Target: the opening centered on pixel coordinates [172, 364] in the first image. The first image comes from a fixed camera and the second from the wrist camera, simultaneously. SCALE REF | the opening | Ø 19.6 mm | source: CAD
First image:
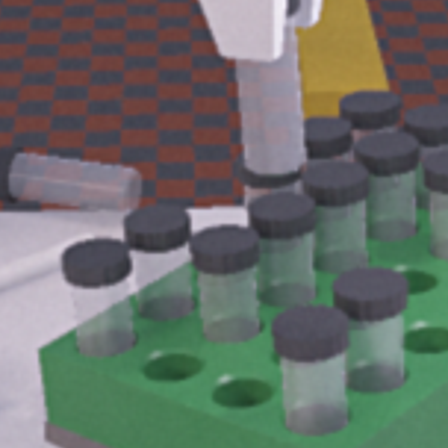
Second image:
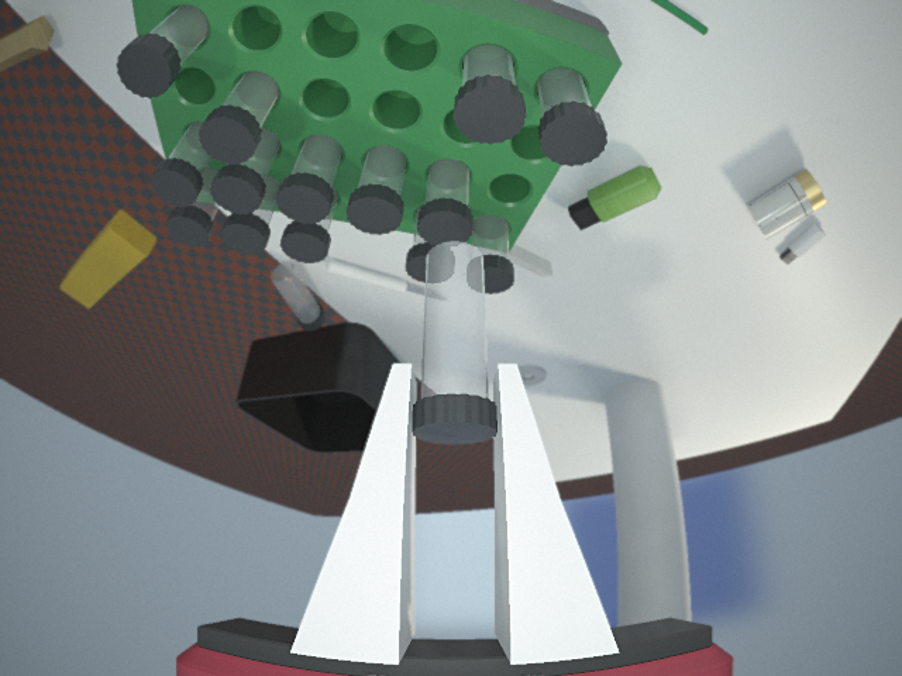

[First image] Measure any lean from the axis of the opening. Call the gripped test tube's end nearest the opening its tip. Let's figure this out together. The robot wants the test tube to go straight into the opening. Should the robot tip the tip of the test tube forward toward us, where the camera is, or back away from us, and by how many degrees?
Forward toward us, 2 degrees.
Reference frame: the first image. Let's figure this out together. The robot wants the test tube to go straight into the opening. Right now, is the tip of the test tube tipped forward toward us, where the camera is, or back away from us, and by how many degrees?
Back away from us, 2 degrees.
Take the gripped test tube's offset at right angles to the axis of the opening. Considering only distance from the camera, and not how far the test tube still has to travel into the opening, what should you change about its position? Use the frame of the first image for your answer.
Move it closer to the camera
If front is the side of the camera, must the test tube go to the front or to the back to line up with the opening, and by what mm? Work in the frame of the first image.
To the front, 6 mm.
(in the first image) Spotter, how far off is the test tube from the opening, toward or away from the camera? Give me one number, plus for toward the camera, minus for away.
-6 mm
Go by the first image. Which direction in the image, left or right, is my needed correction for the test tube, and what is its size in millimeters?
Left, 38 mm
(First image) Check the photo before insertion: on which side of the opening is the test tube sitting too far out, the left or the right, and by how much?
The right, 38 mm
